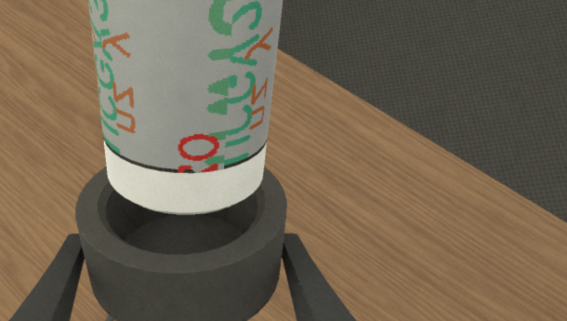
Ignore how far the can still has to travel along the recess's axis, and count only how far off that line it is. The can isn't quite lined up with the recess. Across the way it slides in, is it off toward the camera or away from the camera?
toward
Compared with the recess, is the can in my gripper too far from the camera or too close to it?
It's too close to the camera.
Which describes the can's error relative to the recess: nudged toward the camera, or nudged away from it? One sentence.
It's nudged toward the camera.
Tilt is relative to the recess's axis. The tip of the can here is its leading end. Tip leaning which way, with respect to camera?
Toward the camera.
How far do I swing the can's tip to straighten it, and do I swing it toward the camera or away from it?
2.1°, away from the camera
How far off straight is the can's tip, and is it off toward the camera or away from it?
2.1°, toward the camera
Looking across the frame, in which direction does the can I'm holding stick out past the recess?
To the right.
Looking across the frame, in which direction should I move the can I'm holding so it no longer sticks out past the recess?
To the left.
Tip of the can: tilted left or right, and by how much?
Left by 2.4°
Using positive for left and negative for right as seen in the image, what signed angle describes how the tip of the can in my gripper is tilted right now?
2.4°
